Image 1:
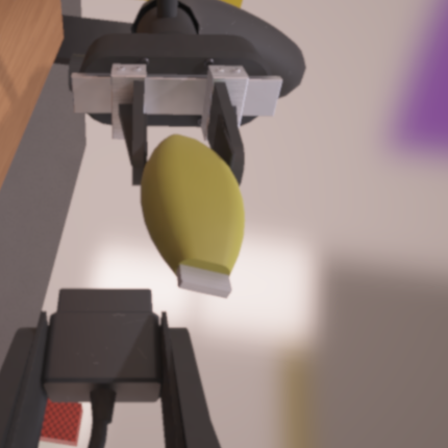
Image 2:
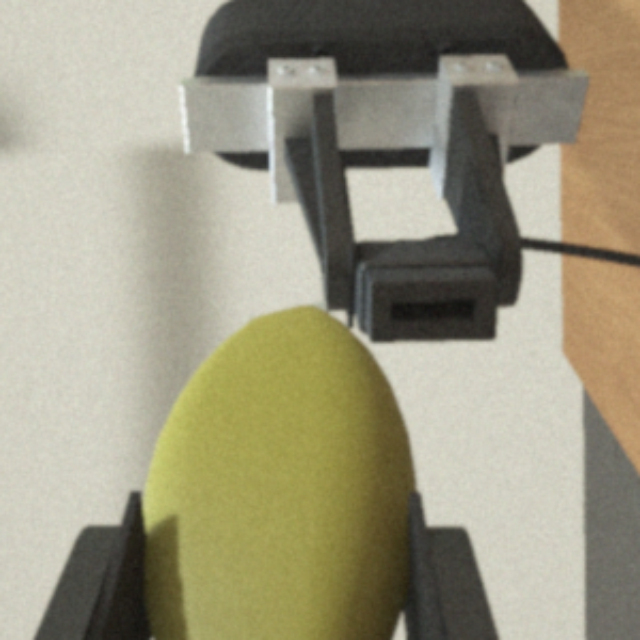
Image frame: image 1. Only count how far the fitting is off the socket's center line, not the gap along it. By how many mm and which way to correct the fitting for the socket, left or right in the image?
27.1 mm left
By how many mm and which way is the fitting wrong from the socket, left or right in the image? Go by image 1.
27.1 mm right
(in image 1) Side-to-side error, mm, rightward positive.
27.1 mm
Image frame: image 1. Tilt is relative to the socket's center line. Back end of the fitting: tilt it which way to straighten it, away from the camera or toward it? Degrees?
Toward the camera, 10°
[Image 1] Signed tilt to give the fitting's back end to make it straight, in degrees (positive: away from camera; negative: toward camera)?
-10°
